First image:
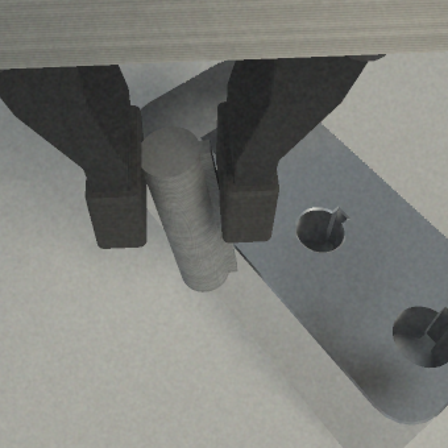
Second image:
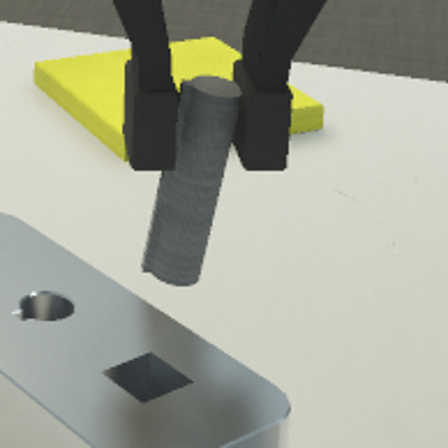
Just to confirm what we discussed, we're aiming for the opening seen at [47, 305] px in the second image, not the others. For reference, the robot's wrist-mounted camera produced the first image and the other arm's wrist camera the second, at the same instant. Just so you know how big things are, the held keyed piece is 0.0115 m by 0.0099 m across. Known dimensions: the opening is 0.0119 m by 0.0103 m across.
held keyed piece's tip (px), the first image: (205, 269)
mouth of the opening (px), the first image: (320, 229)
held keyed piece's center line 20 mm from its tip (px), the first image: (189, 218)
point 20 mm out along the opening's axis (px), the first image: (335, 178)
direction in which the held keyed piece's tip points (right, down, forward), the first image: [0.15, 0.61, 0.77]
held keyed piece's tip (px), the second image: (174, 272)
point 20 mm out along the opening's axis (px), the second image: (49, 211)
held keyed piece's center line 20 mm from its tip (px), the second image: (194, 183)
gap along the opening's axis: 2.2 mm
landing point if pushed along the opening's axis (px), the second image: (173, 282)
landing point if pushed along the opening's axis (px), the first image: (205, 274)
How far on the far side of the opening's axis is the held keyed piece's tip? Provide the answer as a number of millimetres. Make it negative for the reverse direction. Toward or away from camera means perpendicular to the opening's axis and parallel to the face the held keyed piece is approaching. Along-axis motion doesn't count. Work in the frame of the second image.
11.5
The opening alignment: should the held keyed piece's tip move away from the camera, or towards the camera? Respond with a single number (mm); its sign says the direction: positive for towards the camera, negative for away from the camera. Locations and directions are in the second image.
11.5
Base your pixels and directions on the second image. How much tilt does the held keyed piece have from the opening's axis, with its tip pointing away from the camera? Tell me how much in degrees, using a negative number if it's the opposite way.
1
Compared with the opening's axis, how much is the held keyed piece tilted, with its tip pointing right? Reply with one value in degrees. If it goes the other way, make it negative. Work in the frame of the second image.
-8
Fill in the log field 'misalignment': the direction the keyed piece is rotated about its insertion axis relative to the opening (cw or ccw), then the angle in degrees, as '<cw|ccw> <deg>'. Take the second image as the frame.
cw 34
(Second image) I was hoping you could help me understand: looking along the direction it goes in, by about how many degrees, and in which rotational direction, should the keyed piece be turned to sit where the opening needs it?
34° counterclockwise
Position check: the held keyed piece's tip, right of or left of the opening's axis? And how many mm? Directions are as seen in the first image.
22.2 mm left
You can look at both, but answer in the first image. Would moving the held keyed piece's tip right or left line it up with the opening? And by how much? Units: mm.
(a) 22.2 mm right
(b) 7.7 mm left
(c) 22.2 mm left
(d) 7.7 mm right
a
